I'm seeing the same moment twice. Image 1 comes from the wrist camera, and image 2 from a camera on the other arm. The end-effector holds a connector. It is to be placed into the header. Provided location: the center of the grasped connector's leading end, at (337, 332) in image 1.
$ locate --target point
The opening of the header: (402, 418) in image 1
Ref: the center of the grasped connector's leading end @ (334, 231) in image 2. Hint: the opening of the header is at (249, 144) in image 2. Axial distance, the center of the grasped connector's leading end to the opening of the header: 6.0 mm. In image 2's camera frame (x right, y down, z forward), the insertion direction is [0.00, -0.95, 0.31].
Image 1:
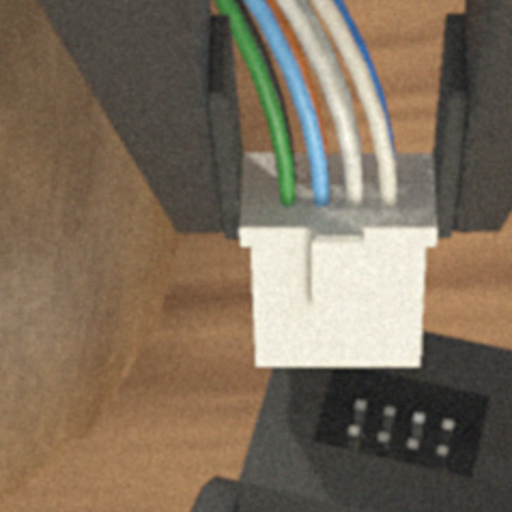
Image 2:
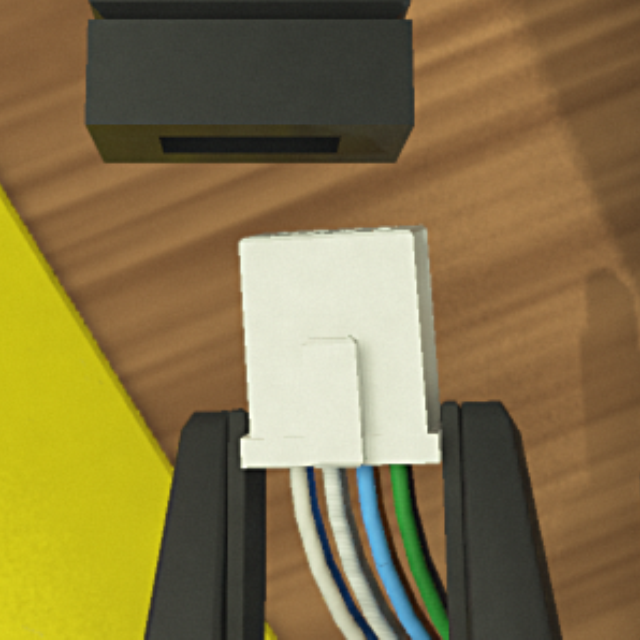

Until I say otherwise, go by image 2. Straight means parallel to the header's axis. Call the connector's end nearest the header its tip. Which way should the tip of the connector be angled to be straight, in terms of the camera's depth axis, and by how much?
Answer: Away from the camera, 9°

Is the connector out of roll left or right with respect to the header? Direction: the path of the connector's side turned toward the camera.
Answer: Left
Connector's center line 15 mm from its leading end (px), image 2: (348, 437)
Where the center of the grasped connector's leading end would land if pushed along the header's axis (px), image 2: (333, 151)
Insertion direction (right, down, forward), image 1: [-0.02, 0.61, 0.80]

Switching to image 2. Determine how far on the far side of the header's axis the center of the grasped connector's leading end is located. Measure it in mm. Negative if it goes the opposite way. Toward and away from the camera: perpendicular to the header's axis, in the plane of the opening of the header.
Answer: 3
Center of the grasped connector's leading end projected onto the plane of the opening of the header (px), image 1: (335, 370)

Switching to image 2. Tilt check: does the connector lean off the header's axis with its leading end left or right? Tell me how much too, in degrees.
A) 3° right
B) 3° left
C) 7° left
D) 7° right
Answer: B

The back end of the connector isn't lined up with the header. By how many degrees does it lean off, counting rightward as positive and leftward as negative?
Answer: +3°
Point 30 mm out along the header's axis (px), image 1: (425, 208)
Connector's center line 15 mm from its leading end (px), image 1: (338, 202)

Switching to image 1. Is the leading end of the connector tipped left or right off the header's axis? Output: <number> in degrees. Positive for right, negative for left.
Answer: 2

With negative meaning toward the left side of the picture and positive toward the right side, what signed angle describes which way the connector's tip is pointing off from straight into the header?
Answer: +2°
